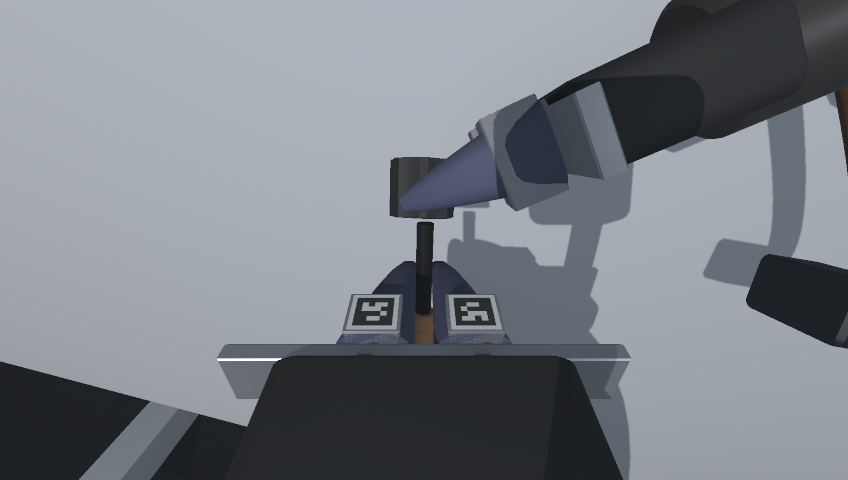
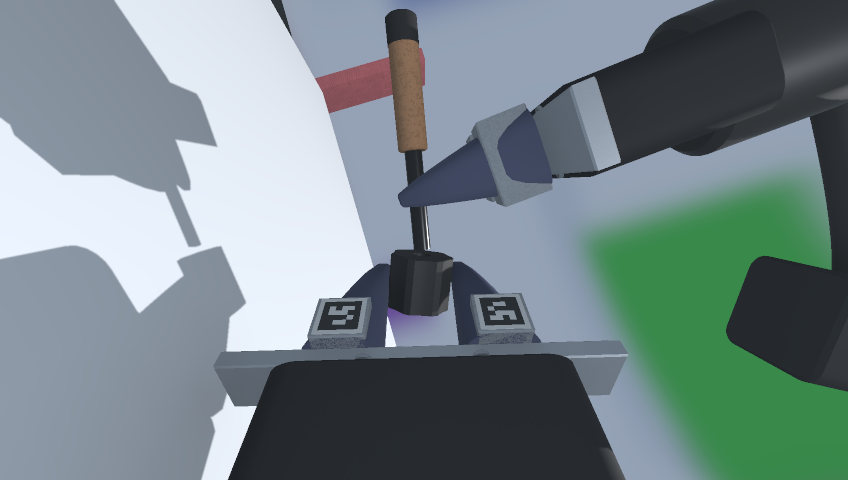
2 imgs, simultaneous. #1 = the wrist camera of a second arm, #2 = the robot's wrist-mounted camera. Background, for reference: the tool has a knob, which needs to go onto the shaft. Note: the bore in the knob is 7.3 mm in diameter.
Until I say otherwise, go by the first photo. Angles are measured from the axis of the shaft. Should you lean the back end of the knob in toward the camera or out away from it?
toward
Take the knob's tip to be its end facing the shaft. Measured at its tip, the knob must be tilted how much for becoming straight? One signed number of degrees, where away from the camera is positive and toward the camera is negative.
+11°
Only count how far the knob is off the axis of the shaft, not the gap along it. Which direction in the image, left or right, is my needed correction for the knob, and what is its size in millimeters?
Right, 1.5 mm
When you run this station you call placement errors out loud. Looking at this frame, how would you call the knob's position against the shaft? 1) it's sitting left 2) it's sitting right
1
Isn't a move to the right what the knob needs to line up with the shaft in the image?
Yes
